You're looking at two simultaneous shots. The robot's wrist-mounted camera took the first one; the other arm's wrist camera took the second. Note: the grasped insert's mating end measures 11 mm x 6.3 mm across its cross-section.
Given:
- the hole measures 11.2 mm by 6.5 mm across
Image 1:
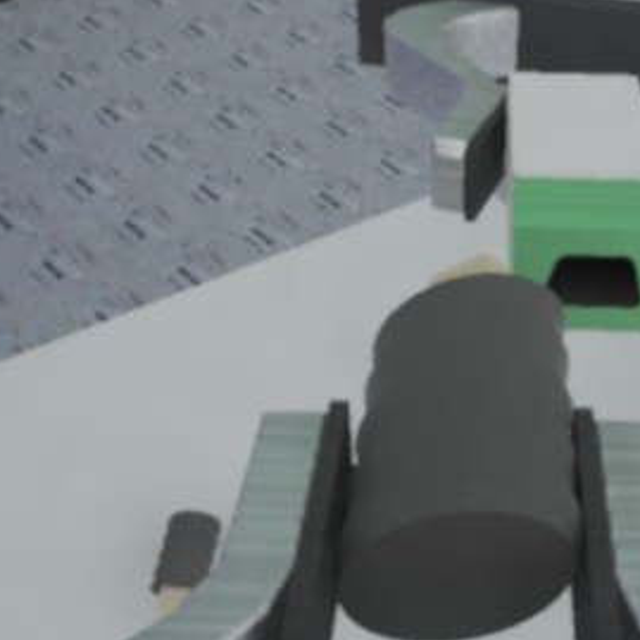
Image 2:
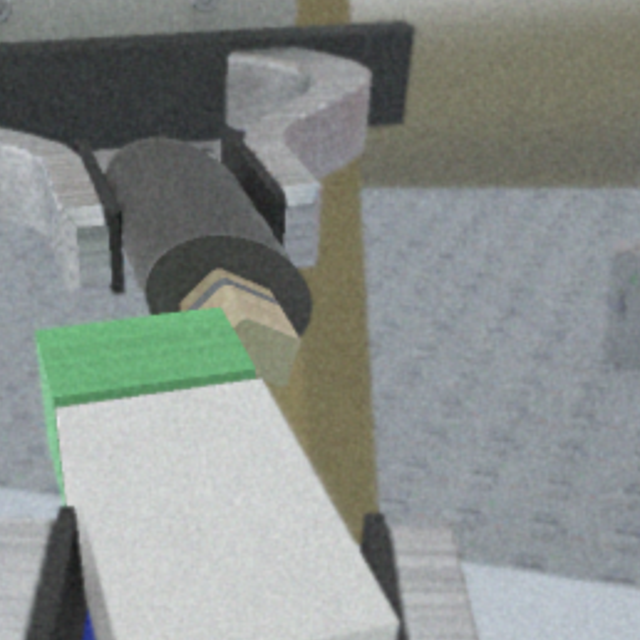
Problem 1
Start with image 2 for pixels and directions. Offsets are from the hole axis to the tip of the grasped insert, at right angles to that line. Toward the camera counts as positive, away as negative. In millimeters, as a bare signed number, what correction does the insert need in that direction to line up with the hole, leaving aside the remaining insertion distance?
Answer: 4.9
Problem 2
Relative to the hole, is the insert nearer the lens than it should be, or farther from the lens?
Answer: Farther
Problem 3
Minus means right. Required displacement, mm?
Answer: 12.7 mm
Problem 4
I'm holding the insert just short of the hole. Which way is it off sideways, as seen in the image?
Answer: Right.
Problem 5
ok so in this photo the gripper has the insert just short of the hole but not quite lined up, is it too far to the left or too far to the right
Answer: too far to the right
